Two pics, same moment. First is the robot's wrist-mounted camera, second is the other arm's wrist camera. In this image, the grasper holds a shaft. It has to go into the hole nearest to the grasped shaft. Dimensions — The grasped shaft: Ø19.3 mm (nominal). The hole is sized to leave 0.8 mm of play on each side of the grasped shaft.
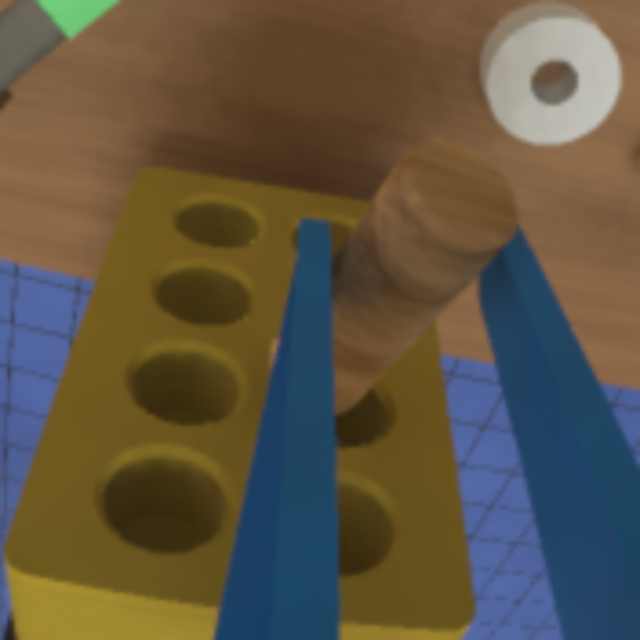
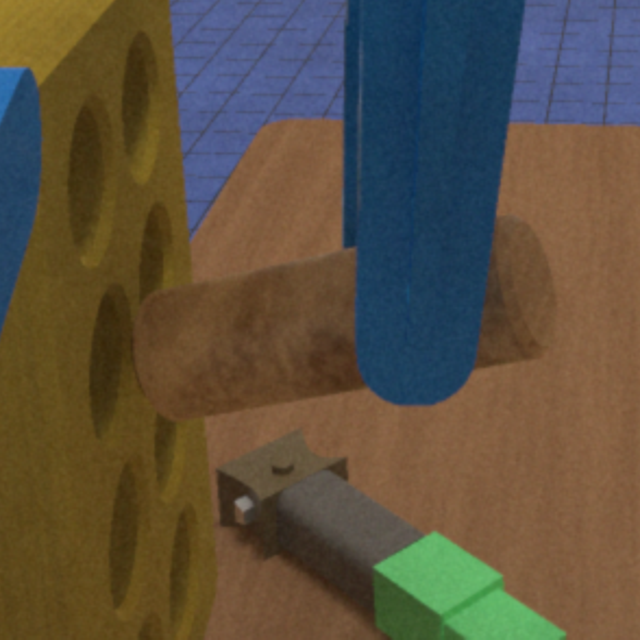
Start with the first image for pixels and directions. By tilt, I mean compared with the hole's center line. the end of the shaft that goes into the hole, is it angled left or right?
left
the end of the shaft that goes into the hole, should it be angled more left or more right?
right
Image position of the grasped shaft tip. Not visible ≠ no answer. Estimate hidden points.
(315, 371)
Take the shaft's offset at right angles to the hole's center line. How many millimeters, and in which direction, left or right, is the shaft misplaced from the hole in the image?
5.4 mm, left
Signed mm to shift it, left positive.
-5.4 mm
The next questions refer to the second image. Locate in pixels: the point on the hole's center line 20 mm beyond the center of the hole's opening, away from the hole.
(248, 368)
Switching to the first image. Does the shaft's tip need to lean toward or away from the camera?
It needs to lean toward the camera.
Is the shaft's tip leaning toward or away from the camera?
It's leaning away from the camera.
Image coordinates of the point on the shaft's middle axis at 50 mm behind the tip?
(436, 222)
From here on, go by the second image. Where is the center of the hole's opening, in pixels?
(112, 366)
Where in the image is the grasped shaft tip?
(163, 356)
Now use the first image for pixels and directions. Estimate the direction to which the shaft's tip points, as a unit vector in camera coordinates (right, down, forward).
[-0.35, 0.58, 0.73]
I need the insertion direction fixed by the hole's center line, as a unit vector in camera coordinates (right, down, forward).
[-0.18, 0.84, 0.51]
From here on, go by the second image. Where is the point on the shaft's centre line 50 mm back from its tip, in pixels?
(474, 295)
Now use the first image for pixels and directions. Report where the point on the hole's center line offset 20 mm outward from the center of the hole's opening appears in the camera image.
(357, 325)
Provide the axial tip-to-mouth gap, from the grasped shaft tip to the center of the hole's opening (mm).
6.2 mm
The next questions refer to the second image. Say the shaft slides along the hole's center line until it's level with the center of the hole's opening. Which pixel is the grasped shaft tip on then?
(122, 355)
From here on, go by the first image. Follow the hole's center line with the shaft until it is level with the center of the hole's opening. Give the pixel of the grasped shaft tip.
(309, 394)
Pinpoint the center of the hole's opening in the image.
(335, 403)
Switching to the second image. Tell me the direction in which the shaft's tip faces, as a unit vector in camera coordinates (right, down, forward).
[-0.88, 0.25, 0.41]
